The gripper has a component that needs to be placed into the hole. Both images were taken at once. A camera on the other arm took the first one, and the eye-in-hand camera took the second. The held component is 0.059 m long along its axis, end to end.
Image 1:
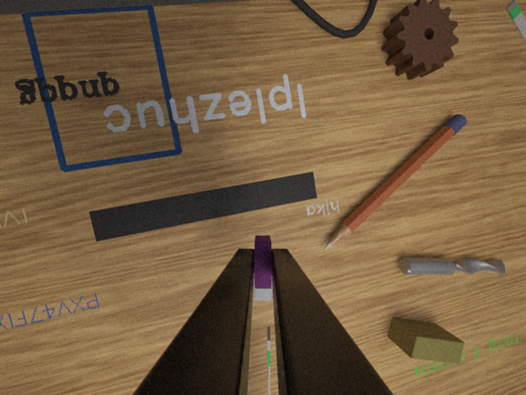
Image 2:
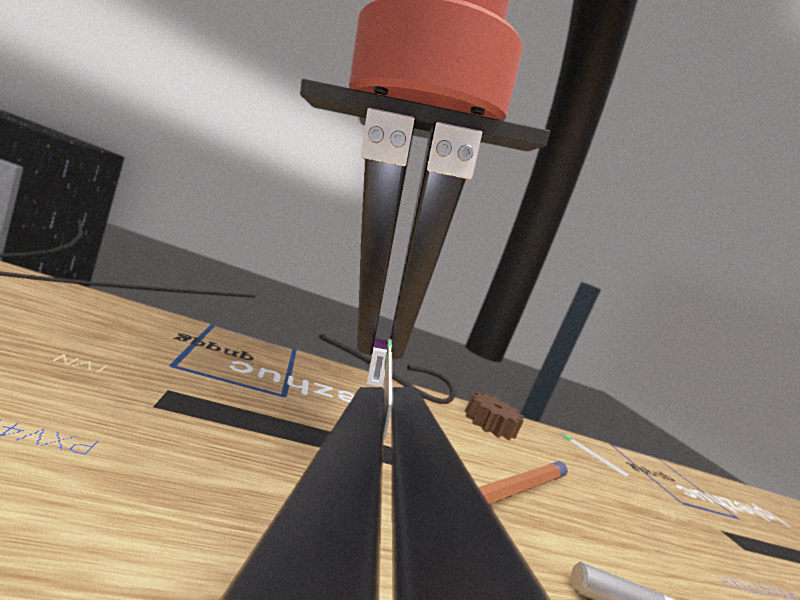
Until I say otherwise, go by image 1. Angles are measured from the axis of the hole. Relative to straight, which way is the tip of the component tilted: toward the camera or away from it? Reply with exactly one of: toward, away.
toward
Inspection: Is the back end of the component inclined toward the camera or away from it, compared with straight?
The back end is inclined 3° away from the camera.
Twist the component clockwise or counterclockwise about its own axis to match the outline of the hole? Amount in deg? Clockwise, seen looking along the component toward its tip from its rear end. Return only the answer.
clockwise, 1°
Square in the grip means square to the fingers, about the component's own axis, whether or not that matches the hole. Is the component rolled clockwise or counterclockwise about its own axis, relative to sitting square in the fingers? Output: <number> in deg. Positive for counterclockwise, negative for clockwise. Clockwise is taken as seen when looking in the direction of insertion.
-9
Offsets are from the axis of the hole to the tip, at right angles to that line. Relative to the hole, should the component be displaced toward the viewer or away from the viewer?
Away from the viewer
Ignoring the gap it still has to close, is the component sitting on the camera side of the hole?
Yes
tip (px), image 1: [268, 333]
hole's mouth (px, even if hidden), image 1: [262, 293]
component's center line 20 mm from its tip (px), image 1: [269, 381]
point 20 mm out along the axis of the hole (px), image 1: [262, 338]
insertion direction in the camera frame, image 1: [0.00, -1.00, -0.03]
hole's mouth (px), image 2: [377, 368]
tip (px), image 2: [388, 350]
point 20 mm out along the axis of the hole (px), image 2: [376, 384]
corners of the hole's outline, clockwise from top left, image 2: [377, 356], [383, 357], [378, 380], [372, 379]
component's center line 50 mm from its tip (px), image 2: [387, 405]
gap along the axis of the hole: 11.2 mm
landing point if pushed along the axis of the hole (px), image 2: [388, 343]
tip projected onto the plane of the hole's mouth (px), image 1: [268, 305]
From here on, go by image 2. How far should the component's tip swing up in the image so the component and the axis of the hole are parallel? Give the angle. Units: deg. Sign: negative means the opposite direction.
-3
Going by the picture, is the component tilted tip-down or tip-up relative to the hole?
tip-up
